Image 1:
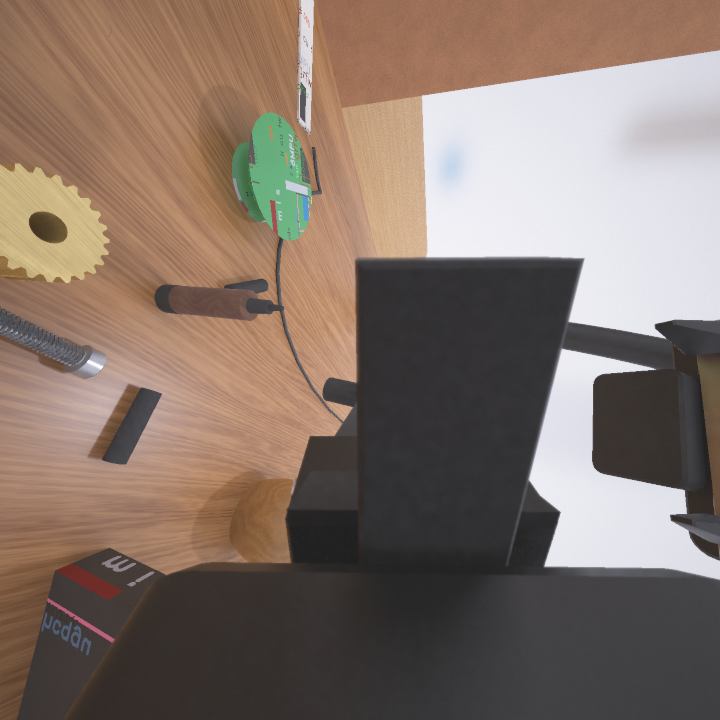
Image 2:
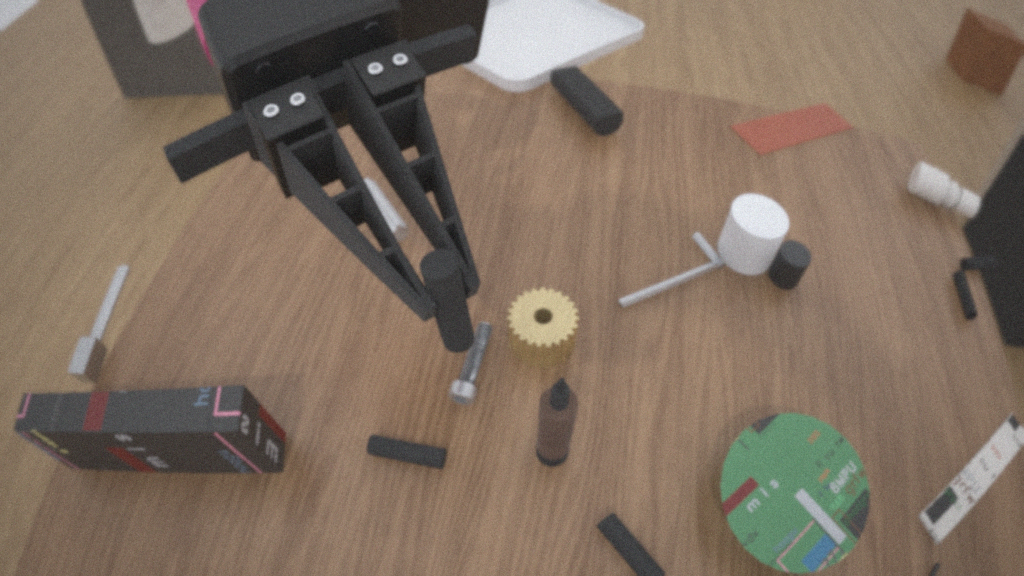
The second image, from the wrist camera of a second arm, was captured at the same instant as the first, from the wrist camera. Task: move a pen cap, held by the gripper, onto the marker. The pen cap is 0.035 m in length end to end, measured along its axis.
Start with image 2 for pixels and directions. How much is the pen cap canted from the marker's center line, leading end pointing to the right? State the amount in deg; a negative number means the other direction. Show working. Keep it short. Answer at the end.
Leading end at (458, 339)
30 mm back along its center line: (441, 276)
If it were straight, that would be at (447, 275)
The difference has a component of 5.7 px to the left
At about 3.98 px/mm, that's 5.7 / 3.98 = 1.4 mm
Its tail end leans asin(1.4 / 30) = 3° that way, so its leading end points to the right
=> +3
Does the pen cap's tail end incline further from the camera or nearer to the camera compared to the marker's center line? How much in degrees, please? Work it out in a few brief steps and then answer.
If it were straight, the pen cap would be seen about 32° from end-on
It's seen about 33° from end-on
Its tail end leans 33 - 32 = 1° further from the camera, so its leading end points nearer to the camera
=> further, 1°
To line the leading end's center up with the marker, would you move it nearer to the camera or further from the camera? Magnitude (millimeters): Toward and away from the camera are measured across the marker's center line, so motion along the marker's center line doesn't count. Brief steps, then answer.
Image 2: leading end at (458, 339), marker at (562, 380)
Image 1: leading end at (327, 388), marker at (283, 308)
Let g be the gap along the axis, d the offset away from image 2's camera, and s the offset to the right in image 2
s ≈ -31.9 mm
In image 2 it looks 7.7 mm out along the axis: 0.47 g + 0.87 d + 0.16 s = 7.7
In image 1 it looks 18.6 mm out along the axis: 0.83 g - 0.52 d + 0.19 s = 18.6
Solving: g = 29.1 mm, d = -1.0 mm
=> further, 1.0 mm
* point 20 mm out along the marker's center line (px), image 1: (323, 311)
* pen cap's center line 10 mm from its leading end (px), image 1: (350, 393)
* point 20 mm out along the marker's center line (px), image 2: (565, 350)
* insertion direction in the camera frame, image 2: [0.02, 0.60, 0.80]
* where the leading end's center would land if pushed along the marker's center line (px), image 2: (467, 384)
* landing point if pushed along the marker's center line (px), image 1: (266, 378)
